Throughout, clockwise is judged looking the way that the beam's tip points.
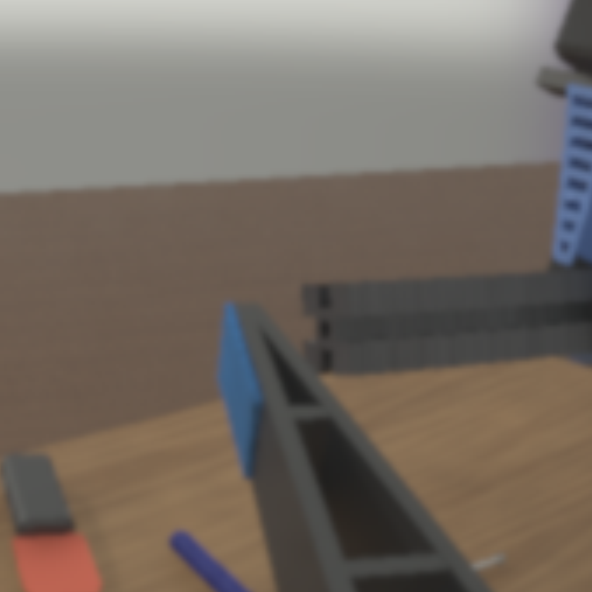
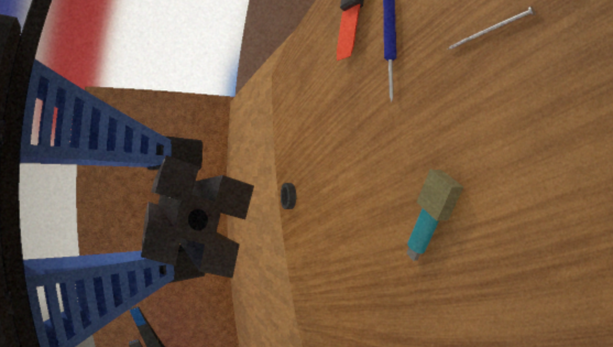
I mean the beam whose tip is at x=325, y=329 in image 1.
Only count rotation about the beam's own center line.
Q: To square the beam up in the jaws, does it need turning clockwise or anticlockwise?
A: anticlockwise
